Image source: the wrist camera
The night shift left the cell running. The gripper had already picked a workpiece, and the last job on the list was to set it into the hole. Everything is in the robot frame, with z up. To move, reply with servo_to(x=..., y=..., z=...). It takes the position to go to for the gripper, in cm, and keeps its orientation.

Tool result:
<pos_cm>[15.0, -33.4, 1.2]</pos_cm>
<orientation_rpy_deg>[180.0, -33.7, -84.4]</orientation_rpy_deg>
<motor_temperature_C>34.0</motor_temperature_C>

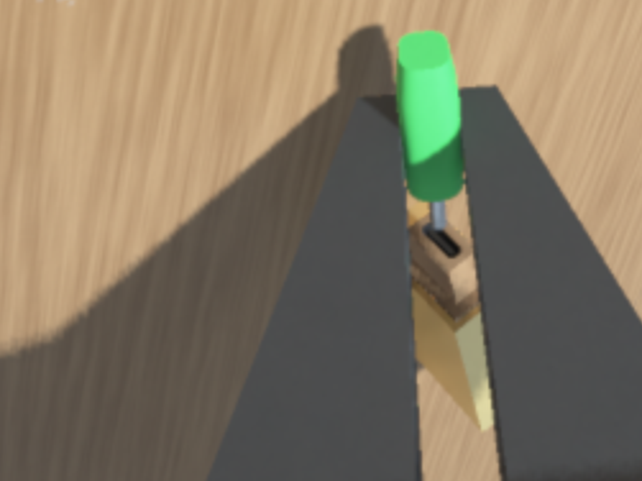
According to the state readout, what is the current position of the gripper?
[15.0, -33.4, 1.2]

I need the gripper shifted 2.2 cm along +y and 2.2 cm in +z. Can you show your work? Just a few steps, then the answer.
Now at [15.0, -33.4, 1.2]
Move by [0.0, 2.2, 2.2]
x: 15.0 + 0.0 = 15.0
y: -33.4 + 2.2 = -31.2
z: 1.2 + 2.2 = 3.4
Answer: servo_to(x=15.0, y=-31.2, z=3.4)

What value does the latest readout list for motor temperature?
34.0 C
